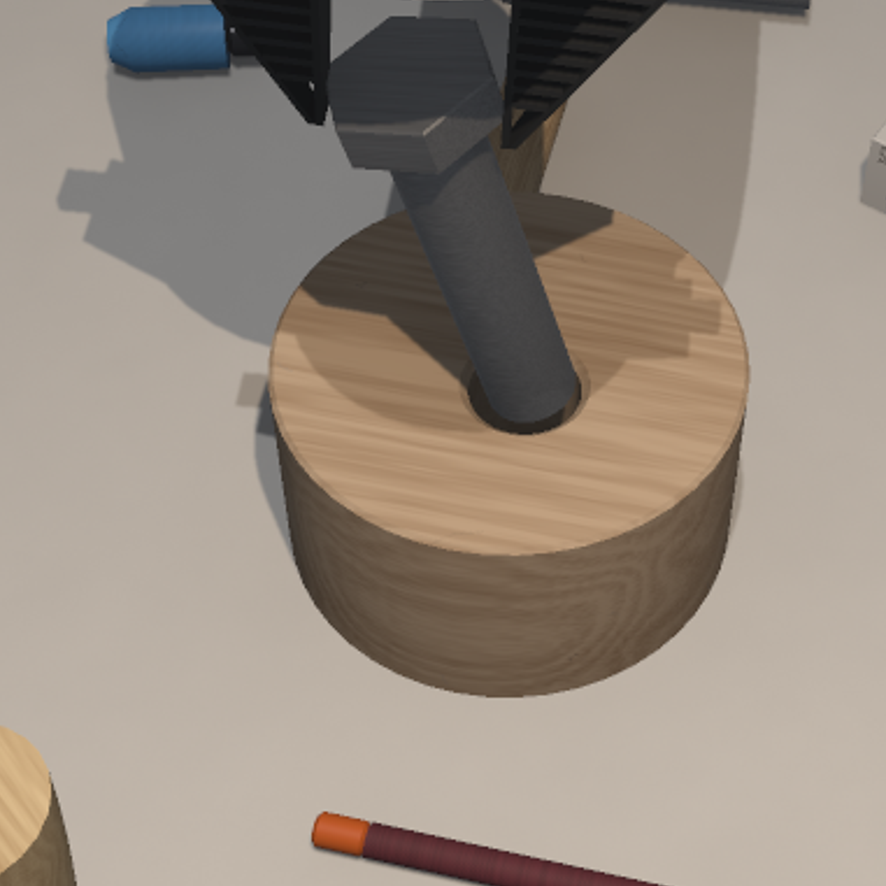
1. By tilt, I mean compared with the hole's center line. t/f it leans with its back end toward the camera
true

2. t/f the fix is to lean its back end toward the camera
false

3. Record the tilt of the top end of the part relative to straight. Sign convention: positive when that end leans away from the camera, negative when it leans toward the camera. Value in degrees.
-2°

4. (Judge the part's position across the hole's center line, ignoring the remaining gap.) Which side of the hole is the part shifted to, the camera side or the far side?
The camera side, 3.4 mm.

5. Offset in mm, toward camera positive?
3.4 mm

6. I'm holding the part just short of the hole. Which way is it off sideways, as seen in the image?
Right.

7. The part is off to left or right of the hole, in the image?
Right

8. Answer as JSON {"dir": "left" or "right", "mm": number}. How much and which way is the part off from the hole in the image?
{"dir": "right", "mm": 1.6}

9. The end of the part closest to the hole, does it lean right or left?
It leans right.
